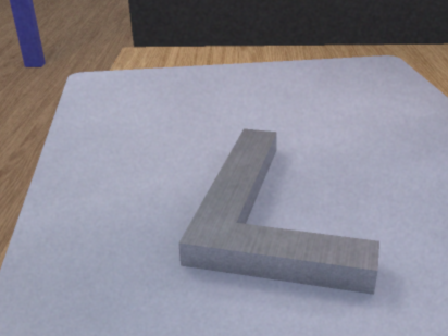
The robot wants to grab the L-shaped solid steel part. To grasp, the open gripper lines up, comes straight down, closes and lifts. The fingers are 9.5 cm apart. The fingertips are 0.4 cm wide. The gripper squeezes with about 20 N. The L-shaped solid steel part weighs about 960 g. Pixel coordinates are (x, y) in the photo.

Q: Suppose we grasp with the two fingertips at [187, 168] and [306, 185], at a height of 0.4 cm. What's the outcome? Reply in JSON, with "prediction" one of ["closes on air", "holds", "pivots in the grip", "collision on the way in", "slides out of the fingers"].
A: {"prediction": "pivots in the grip"}
